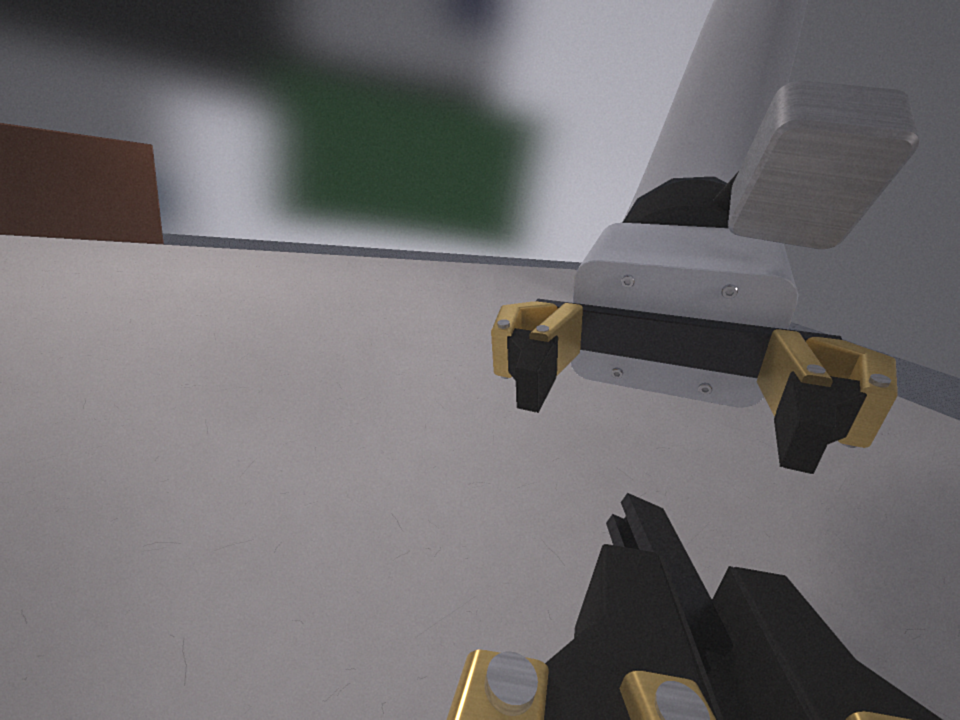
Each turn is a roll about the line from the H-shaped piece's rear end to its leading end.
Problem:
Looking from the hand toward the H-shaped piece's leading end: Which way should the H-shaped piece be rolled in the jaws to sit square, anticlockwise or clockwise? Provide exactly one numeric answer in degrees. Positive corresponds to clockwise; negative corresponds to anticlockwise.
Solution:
-17

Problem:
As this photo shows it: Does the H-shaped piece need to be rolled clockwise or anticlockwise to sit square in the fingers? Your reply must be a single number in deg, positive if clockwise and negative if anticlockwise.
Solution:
-17

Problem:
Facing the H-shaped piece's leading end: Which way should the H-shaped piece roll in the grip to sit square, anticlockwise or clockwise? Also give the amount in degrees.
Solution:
clockwise, 17°
